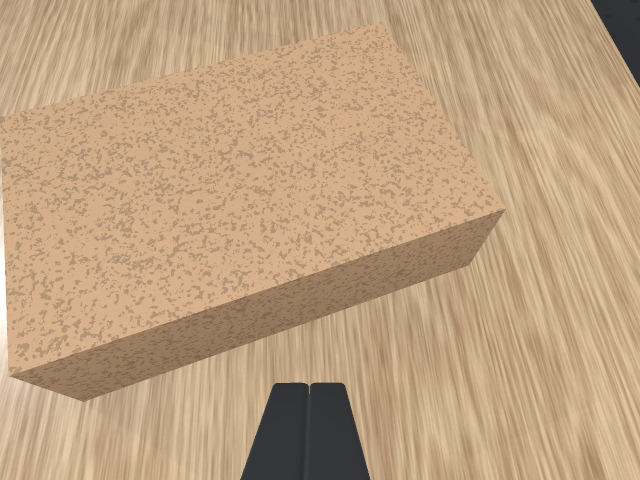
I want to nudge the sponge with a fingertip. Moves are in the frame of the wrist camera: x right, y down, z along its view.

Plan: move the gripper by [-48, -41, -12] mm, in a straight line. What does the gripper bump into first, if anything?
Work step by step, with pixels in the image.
Path of the gripper's tip: [309, 407] to [68, 225]
Height above the table: 9 mm to 39 mm
After 24 mm, a finger hits the sponge at [185, 318].
Answer: The sponge

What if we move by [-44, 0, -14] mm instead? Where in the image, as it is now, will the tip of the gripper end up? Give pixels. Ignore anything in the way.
[84, 434]
